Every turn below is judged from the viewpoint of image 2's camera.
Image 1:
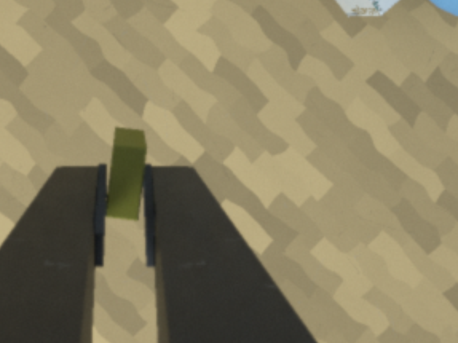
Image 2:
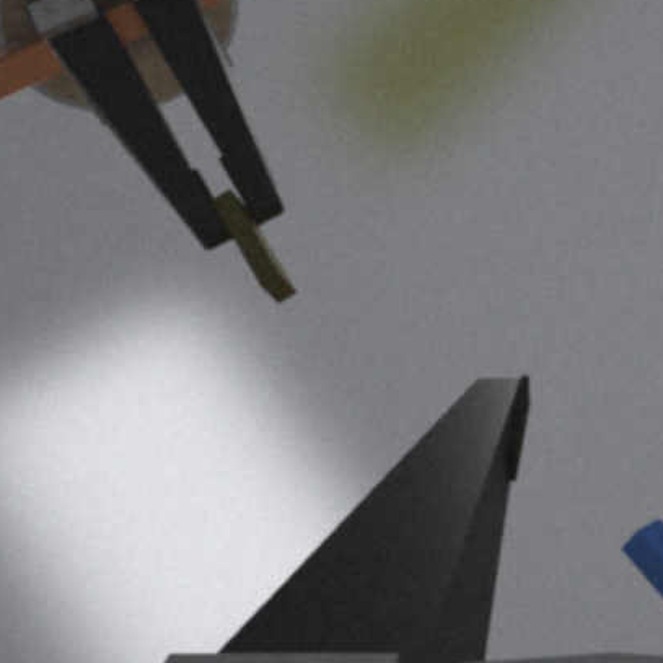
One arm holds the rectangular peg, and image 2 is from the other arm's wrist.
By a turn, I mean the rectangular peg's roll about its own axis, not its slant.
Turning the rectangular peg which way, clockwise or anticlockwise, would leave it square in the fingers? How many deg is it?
6.9 deg clockwise
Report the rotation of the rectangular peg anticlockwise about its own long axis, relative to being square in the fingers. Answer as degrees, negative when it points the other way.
6.9
